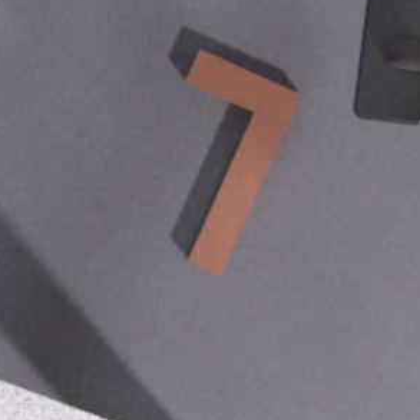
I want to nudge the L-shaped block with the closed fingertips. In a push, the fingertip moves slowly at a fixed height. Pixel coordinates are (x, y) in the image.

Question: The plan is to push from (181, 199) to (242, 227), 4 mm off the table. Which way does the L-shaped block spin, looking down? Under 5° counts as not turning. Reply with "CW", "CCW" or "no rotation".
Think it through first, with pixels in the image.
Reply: In the image, it goes mostly right.
The center of mass is at (239, 150).
The push's line passes below the center of mass.
Pushing right, below the center of mass, turns it counterclockwise.
Answer: CCW
